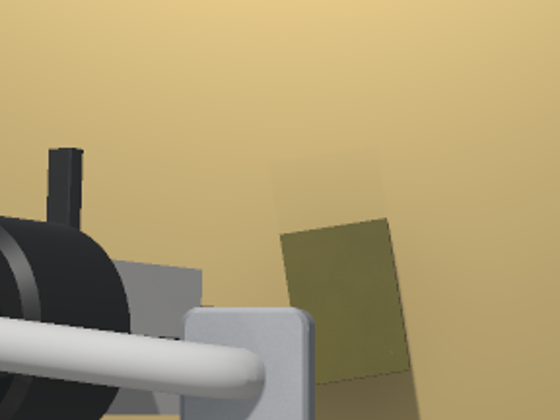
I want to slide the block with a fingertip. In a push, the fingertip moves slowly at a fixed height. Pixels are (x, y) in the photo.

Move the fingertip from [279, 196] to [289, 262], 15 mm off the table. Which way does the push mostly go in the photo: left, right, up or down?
down

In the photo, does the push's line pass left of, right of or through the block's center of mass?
Left of it

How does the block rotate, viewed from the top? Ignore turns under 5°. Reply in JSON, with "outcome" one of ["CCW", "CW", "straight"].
{"outcome": "CCW"}
